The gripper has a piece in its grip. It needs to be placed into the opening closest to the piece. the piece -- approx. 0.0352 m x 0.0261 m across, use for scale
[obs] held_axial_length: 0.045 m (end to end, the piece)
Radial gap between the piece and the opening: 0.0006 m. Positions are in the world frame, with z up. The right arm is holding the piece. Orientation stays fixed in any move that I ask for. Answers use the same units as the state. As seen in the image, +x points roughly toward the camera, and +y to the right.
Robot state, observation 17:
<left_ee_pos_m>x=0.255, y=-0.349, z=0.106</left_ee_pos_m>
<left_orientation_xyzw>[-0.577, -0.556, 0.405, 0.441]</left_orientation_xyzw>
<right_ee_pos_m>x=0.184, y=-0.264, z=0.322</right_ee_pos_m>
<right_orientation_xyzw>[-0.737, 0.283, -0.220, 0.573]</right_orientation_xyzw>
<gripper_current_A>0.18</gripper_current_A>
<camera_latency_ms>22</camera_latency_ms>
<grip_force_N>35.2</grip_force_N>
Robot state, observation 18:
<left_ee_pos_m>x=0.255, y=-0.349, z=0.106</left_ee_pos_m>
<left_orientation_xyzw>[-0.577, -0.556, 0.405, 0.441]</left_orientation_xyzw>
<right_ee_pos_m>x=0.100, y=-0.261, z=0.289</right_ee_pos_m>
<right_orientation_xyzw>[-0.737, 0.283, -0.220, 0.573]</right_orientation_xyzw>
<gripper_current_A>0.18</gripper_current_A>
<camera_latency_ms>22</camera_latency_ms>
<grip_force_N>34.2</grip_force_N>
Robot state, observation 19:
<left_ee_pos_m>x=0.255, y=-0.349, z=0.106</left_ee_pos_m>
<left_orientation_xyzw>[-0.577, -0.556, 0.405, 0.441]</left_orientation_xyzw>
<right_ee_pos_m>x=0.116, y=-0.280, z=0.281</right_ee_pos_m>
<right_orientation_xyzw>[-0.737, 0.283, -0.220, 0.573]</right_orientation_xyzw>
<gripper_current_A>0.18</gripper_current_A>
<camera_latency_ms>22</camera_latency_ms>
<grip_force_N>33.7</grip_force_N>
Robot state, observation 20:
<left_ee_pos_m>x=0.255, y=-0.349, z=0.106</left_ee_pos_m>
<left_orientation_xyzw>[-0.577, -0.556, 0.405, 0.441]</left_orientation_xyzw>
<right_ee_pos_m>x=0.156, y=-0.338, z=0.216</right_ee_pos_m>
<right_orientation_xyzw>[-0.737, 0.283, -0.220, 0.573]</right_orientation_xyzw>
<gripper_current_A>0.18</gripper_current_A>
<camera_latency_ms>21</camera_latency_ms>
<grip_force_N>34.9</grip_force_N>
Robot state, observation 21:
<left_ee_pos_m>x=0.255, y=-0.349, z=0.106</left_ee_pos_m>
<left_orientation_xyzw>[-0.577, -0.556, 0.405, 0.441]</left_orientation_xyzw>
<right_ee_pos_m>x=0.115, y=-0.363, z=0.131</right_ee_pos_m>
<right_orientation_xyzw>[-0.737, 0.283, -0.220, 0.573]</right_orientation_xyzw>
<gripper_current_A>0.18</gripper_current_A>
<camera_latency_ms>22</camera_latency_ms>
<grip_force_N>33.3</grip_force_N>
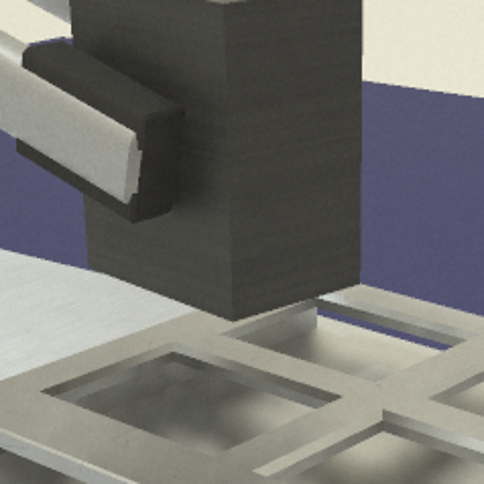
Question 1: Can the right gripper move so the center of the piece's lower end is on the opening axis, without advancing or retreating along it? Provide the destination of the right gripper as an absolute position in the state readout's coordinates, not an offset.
x=0.121, y=-0.368, z=0.131
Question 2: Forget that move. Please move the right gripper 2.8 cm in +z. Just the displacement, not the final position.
x=0.000, y=0.000, z=0.028
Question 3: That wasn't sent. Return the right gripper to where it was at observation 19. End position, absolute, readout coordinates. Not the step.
x=0.116, y=-0.280, z=0.281
